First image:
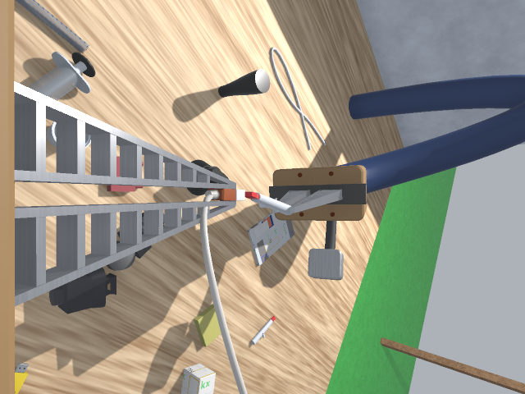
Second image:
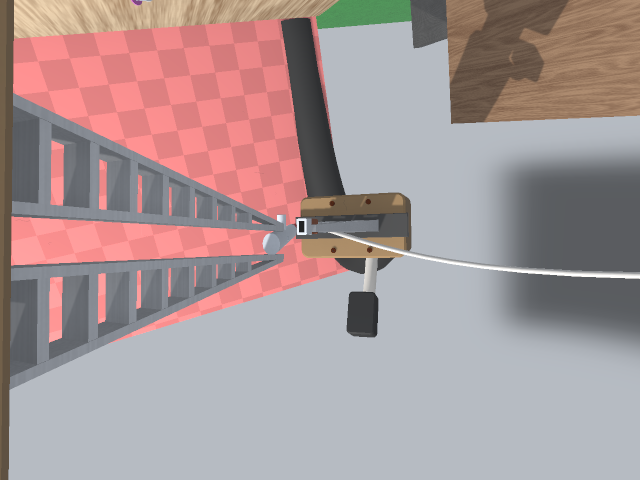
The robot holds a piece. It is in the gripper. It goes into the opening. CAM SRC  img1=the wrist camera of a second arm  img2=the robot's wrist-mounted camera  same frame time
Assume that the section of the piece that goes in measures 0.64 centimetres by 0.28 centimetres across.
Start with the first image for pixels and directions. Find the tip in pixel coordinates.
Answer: (247, 193)

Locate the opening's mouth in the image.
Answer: (237, 195)

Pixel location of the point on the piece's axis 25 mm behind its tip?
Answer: (266, 201)

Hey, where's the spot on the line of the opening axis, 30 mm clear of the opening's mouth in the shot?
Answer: (258, 195)

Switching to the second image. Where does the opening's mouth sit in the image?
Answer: (301, 226)

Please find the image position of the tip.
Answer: (294, 229)

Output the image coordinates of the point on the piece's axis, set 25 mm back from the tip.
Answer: (286, 234)

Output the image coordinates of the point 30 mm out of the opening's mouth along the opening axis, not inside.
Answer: (282, 227)

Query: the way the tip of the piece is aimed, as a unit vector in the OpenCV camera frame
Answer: [0.10, -0.13, 0.99]

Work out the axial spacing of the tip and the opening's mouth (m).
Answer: 0.0105

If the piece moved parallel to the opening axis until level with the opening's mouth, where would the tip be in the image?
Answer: (300, 228)

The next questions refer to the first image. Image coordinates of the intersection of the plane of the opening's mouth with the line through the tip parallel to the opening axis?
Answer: (239, 193)

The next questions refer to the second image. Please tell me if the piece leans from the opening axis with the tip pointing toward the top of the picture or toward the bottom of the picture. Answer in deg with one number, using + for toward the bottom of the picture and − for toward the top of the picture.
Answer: -5.6

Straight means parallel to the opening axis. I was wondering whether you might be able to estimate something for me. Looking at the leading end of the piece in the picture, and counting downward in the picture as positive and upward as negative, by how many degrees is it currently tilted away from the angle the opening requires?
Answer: -5.6°

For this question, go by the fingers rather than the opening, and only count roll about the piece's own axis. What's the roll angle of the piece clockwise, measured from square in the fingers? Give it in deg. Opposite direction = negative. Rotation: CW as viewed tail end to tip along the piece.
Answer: -1.3

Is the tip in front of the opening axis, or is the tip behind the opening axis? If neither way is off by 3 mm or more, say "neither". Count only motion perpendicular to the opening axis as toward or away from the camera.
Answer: neither

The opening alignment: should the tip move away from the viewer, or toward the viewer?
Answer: Toward

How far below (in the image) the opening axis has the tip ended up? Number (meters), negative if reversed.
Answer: 0.0013

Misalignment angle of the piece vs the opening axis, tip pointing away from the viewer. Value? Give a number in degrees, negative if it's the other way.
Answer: 11.1
